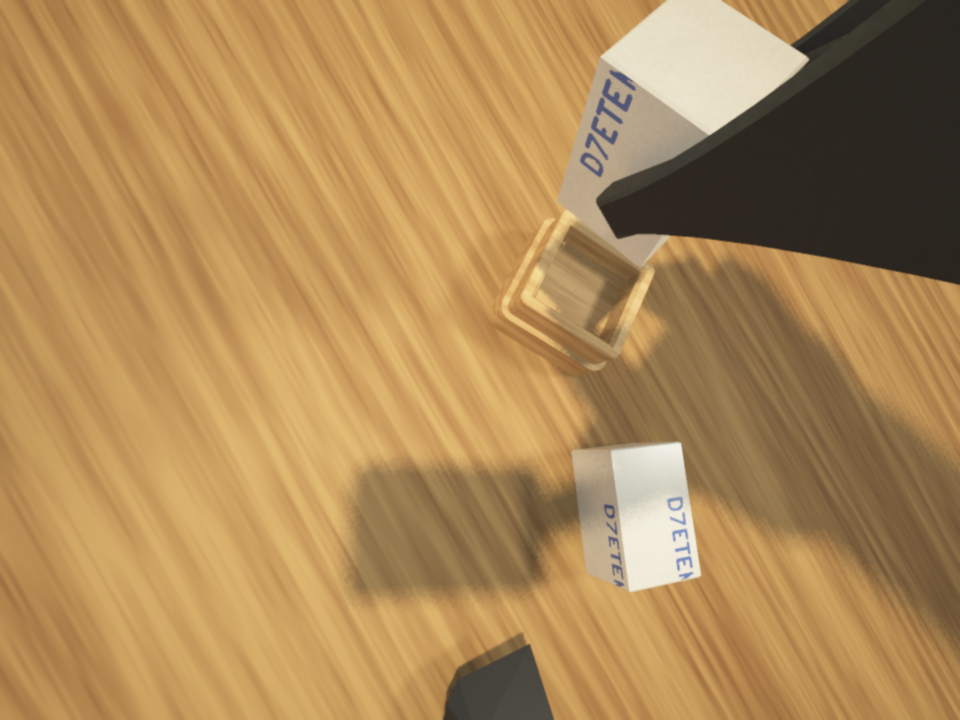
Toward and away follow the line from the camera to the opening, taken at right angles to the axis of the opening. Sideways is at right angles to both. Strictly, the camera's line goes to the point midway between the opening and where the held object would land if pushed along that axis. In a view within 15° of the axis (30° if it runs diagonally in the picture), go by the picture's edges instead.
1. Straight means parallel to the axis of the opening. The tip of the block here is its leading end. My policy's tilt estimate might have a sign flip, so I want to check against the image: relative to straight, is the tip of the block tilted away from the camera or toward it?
The tip is tilted away from the camera.
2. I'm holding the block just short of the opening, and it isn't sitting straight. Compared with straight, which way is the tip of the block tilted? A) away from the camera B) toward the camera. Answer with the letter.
A
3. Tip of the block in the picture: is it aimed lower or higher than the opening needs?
lower
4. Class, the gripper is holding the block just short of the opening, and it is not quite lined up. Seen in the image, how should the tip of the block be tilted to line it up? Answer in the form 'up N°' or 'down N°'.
up 16°
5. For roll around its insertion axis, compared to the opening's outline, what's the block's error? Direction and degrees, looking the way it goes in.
Clockwise 17°
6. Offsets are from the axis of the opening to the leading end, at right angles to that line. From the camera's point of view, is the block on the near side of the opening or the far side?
The near side.
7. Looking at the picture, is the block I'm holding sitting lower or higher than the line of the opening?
higher
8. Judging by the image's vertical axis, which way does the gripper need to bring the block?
Down
